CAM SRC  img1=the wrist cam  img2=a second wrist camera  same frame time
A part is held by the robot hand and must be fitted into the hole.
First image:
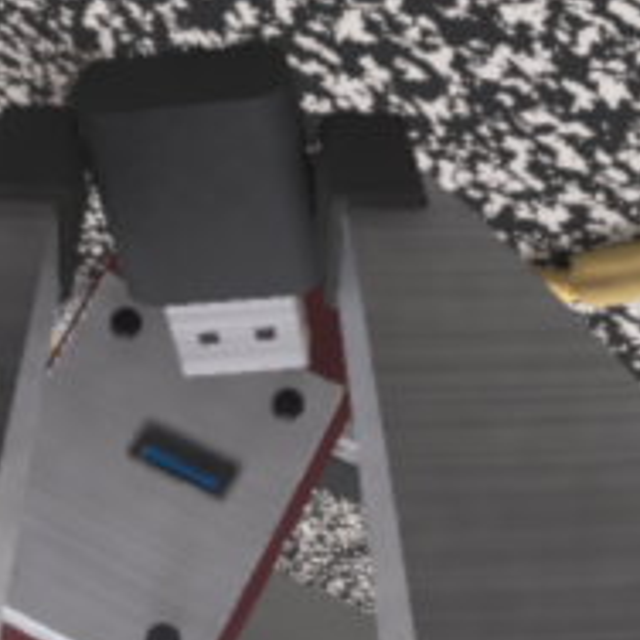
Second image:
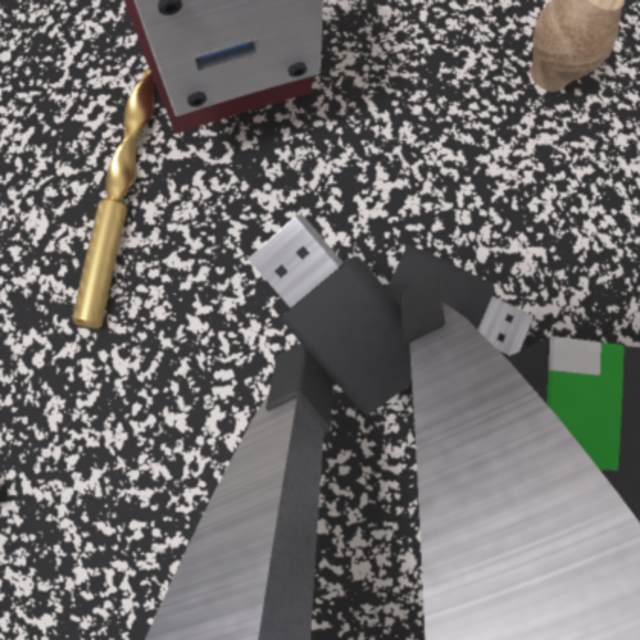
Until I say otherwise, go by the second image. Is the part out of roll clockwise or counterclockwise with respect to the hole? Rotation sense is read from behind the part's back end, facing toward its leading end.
Counterclockwise

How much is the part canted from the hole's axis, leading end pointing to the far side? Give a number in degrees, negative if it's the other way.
-14.4

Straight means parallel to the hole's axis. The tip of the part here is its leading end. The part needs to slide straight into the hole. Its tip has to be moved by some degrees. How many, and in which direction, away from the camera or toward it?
14.4 degrees, away from the camera.

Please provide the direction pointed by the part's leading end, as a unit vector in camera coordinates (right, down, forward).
[-0.64, -0.75, -0.17]

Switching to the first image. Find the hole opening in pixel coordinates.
(185, 460)

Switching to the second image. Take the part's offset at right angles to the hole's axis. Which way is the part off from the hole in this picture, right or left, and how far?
Left, 2.1 mm

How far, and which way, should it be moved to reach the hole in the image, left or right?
2.1 mm right

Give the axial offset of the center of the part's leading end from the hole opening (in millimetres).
38.5

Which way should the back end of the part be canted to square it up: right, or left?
It should be canted left.

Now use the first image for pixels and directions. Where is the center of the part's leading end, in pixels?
(246, 354)

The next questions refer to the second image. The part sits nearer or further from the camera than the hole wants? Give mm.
Further, 2.7 mm.

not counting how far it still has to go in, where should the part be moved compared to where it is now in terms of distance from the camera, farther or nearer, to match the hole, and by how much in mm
nearer, 2.7 mm

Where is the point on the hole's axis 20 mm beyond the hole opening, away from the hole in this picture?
(254, 138)

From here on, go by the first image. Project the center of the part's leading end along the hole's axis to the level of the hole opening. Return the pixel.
(210, 447)

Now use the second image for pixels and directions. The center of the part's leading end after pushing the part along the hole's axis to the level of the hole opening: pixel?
(218, 66)

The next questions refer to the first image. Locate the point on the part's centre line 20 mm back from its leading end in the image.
(212, 214)

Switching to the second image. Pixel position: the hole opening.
(226, 55)

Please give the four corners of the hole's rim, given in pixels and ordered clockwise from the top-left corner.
(194, 58), (255, 40), (256, 53), (198, 71)

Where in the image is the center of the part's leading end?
(274, 235)
